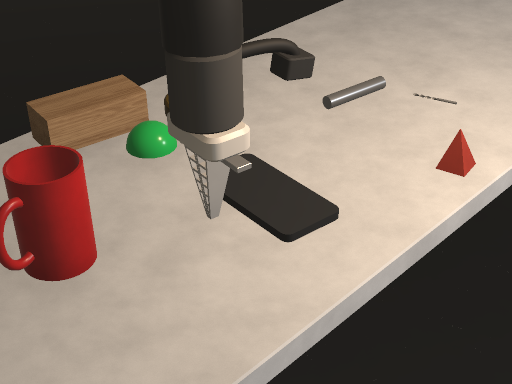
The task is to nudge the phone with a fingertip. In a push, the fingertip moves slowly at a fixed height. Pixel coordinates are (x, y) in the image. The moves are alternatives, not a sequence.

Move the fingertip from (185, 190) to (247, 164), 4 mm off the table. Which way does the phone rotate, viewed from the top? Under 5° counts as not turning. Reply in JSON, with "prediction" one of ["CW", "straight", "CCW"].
{"prediction": "CW"}

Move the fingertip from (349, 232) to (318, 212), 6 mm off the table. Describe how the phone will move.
It slides along with almost no turn.

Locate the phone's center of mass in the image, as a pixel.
(266, 194)

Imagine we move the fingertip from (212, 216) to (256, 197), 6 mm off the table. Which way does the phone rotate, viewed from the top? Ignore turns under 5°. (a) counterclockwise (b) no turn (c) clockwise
b

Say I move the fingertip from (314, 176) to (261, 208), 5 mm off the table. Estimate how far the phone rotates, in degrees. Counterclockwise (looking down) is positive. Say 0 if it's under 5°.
-31

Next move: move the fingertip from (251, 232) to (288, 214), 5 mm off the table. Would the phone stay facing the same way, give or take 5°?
No.
